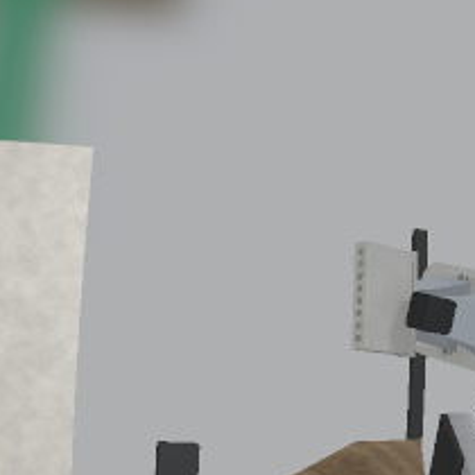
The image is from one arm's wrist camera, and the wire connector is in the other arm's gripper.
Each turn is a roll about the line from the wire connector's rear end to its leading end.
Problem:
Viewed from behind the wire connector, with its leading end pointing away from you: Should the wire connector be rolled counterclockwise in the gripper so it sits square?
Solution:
Yes
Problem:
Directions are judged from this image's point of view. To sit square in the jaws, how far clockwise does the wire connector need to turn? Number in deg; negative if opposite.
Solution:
+14
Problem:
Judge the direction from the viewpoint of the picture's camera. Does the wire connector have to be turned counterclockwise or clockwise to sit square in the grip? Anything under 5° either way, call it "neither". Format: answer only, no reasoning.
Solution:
Clockwise
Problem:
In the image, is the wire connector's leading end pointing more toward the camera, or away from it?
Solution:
Toward
